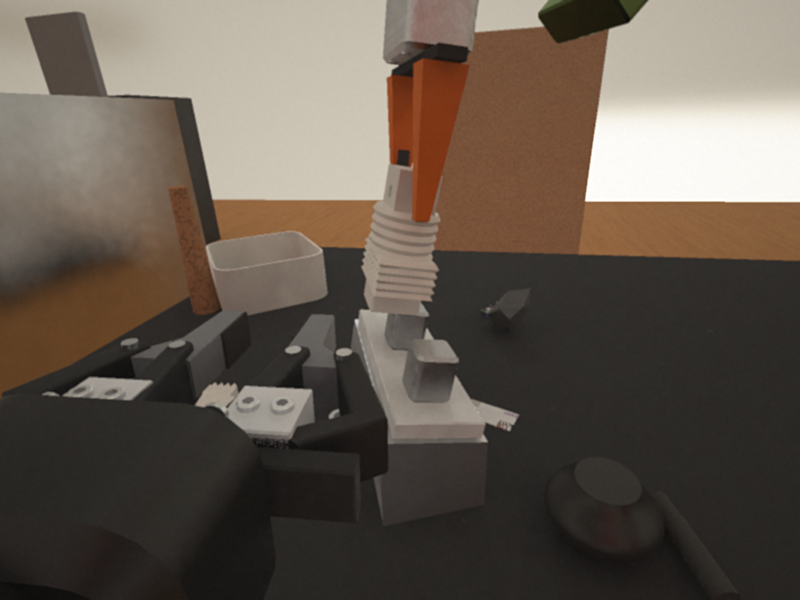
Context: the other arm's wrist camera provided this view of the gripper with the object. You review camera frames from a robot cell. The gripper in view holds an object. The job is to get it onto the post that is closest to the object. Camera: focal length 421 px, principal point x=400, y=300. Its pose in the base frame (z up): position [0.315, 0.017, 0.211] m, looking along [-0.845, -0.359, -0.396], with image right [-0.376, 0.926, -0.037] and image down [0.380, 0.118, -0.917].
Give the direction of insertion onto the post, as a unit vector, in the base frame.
[0.11, -0.17, -0.98]
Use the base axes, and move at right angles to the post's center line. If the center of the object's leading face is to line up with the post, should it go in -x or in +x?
-x
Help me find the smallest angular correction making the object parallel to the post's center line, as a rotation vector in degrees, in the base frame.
[1, 1, 0]
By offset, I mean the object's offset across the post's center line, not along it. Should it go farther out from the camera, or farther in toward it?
Farther out from the camera, 4.5 mm.
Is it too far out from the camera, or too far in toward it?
Too far in toward the camera, 4.5 mm.
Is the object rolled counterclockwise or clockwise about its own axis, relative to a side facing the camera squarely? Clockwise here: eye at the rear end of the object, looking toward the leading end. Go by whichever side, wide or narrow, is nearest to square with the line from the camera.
Counterclockwise
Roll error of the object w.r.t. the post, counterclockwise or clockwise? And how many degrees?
0°
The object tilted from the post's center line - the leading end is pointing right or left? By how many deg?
1° left
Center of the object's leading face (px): x=390, y=304
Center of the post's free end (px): x=409, y=305
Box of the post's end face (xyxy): [392, 299, 427, 312]
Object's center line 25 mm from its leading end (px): x=396, y=269
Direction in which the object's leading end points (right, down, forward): [-0.17, 0.92, 0.34]
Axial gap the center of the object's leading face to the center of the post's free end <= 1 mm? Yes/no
Yes
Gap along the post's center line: 0.4 mm
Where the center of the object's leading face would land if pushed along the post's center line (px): x=390, y=304
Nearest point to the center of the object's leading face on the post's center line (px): x=409, y=305
